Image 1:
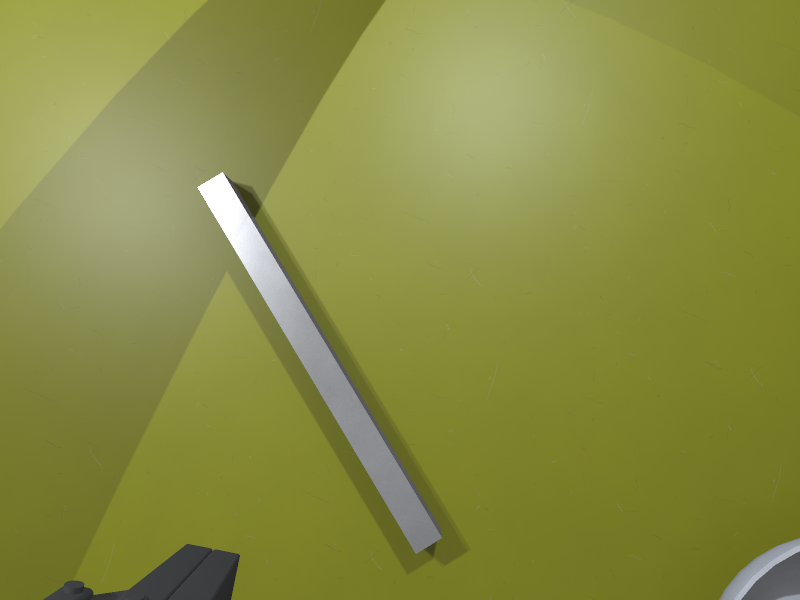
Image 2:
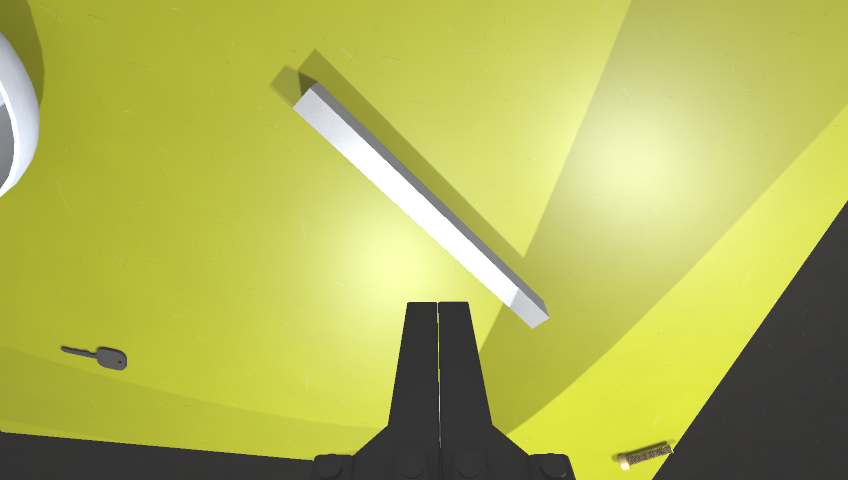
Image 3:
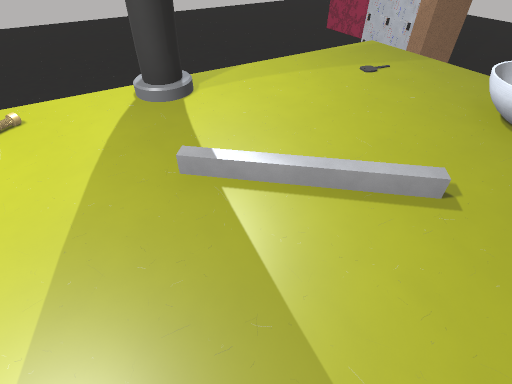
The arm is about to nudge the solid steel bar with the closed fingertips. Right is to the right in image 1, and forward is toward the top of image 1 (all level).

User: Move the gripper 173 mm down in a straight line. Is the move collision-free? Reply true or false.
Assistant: true
